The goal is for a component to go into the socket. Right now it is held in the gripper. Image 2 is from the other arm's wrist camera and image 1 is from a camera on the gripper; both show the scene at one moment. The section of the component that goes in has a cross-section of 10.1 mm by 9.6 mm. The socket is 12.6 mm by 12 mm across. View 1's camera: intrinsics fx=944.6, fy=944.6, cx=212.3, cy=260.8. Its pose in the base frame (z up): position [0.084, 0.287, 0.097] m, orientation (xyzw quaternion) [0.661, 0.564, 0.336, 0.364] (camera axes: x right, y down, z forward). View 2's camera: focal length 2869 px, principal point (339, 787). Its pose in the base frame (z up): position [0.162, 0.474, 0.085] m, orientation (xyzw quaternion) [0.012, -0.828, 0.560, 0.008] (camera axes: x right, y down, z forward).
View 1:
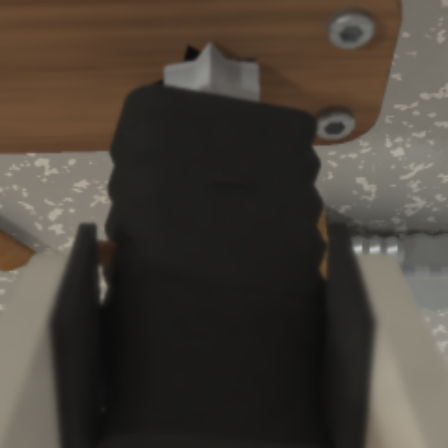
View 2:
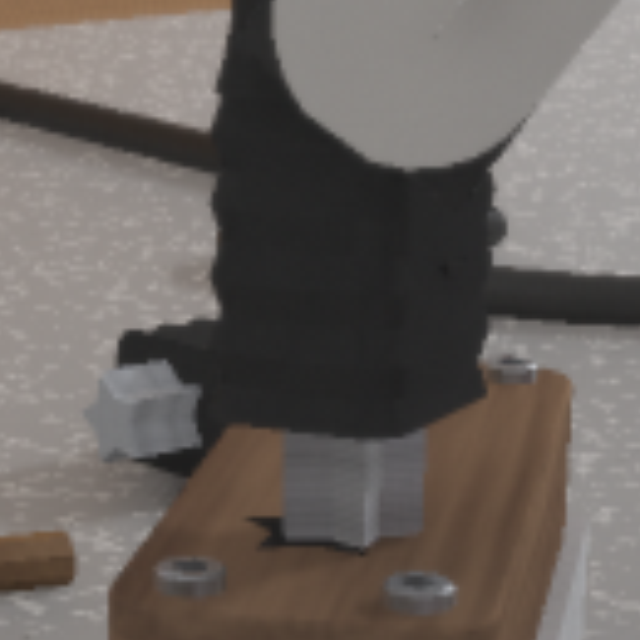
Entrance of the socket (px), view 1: (207, 83)
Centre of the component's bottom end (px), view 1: (212, 74)
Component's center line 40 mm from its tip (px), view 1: (211, 423)
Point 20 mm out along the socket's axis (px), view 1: (213, 236)
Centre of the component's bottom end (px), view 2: (348, 530)
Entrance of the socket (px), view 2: (323, 531)
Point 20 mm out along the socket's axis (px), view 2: (330, 250)
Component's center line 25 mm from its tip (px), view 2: (356, 173)
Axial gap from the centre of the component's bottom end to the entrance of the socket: 0.3 mm
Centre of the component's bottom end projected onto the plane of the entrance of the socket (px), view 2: (348, 534)
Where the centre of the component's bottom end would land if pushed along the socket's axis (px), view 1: (211, 72)

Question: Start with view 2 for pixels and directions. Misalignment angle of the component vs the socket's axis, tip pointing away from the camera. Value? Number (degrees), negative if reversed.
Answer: -2

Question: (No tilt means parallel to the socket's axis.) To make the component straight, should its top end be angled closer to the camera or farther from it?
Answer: It should be angled closer to the camera.

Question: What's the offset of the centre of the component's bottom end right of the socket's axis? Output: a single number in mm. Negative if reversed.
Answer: 1.8

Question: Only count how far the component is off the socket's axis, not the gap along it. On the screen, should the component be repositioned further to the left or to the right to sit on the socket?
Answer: It should be repositioned further to the left.

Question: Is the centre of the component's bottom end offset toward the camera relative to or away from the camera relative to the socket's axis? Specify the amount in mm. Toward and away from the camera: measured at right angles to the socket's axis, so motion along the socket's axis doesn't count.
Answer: Toward, 0.8 mm

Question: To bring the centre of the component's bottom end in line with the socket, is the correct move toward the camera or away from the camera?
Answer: Away

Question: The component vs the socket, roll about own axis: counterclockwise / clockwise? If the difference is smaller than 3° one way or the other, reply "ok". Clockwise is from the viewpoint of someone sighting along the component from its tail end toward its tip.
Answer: Clockwise
